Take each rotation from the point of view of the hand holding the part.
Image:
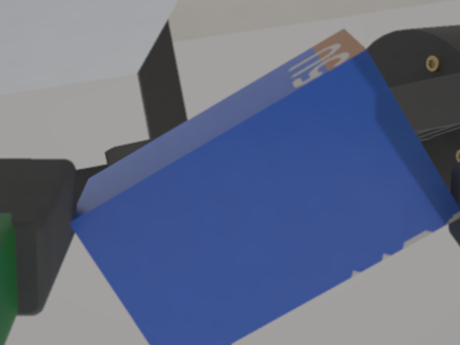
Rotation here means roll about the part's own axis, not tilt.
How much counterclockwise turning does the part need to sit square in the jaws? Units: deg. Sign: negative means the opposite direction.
-31

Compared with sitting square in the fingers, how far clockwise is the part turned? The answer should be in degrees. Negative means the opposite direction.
-31
